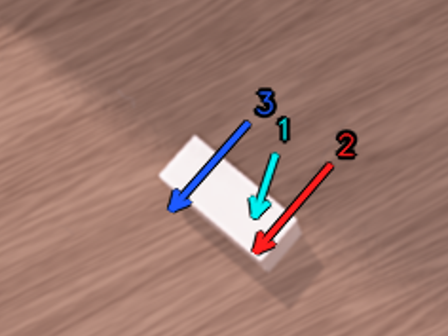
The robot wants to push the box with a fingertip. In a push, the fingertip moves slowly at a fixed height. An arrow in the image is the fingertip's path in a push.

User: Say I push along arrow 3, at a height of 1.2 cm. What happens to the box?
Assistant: It slides, and turns counterclockwise by about 60° (seen from above).
